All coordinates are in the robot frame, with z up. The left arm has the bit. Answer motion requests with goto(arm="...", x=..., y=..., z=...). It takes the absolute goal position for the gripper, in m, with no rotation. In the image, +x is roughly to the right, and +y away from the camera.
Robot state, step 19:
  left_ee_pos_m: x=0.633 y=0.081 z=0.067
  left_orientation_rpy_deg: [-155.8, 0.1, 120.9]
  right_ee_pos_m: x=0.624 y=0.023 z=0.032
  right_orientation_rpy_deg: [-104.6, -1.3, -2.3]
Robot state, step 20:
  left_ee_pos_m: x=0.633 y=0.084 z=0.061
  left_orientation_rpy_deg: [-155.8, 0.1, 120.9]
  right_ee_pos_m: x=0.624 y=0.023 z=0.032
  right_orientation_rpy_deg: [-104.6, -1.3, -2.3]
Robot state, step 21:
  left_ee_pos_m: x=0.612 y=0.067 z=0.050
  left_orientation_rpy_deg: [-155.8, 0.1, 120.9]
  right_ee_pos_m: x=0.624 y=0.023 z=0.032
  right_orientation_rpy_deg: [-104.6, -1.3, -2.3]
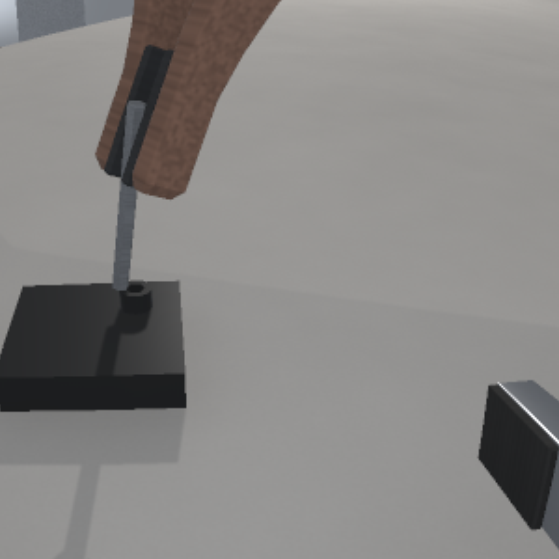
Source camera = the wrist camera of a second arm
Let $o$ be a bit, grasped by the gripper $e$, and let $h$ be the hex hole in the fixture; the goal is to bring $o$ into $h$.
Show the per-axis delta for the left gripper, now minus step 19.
x=-0.021 y=-0.014 z=-0.017
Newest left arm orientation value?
[-155.8, 0.1, 120.9]
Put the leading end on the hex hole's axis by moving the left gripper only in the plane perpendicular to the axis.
goto(arm="left", x=0.615, y=0.067, z=0.050)
